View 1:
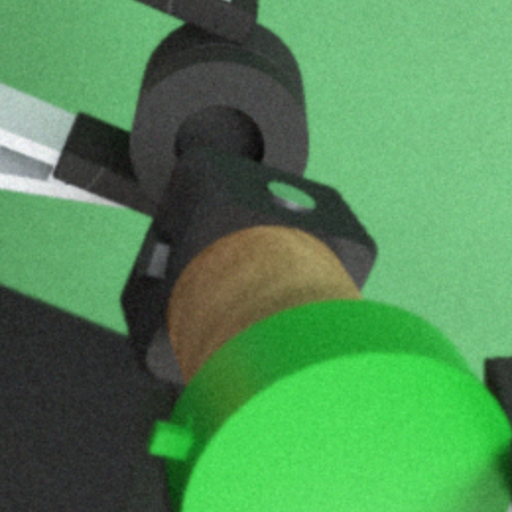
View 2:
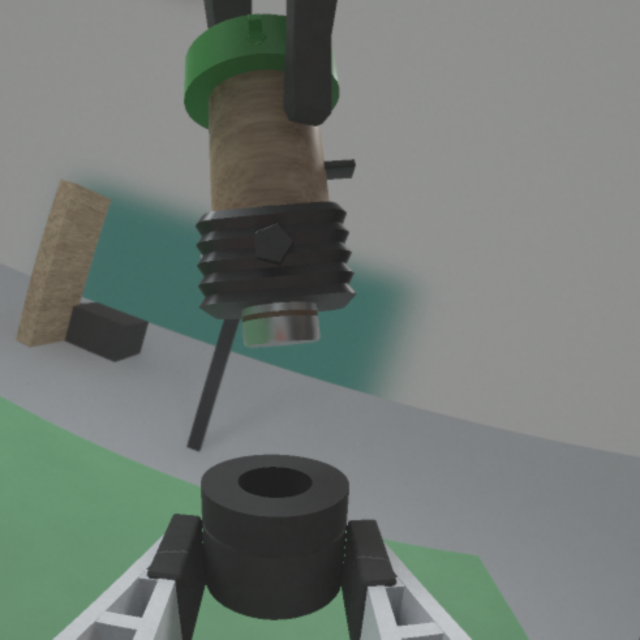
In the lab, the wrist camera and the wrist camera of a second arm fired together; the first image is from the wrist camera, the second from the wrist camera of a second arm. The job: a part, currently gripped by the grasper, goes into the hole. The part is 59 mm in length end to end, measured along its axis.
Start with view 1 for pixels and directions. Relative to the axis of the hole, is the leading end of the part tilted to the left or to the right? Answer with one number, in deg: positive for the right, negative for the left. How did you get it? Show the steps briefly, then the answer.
Leading end at [222, 233]
50 mm back along its center line: [325, 446]
If it were straight, that would be at [212, 464]
The difference has a component of 112.6 px to the right
At about 10.08 px/mm, that's 112.6 / 10.08 = 11.2 mm
Its rear end leans asin(11.2 / 50) = 13° that way, so its leading end points to the left
So: -13
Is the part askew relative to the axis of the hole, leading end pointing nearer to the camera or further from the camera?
further
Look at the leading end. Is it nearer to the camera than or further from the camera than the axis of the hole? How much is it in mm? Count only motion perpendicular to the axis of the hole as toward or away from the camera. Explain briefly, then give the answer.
View 1: leading end at [222, 233], hole at [219, 147]
View 2: leading end at [282, 343], hole at [275, 481]
Let g be the gap along the axis, d the offset away from view 1's camera, and s the offset to the right in view 1
s ≈ 1.0 mm
In view 1 it looks 11.5 mm out along the axis: 0.4 g + 0.92 d - 0.01 s = 11.5
In view 2 it looks 24.2 mm out along the axis: 0.9 g + 0.14 d + 0.41 s = 24.2
Solving: g = 26.3 mm, d = 1.1 mm
So: further, 1.1 mm
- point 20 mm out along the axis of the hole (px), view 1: [216, 204]
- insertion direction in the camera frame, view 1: [0.00, -0.46, 0.89]
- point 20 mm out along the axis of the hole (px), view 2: [277, 379]
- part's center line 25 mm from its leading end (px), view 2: [270, 210]
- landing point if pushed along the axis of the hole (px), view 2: [279, 478]
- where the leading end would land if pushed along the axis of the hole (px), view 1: [225, 154]
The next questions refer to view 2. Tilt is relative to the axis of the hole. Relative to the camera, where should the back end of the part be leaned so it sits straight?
Toward the camera
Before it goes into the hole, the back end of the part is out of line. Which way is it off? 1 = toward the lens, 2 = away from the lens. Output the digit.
2
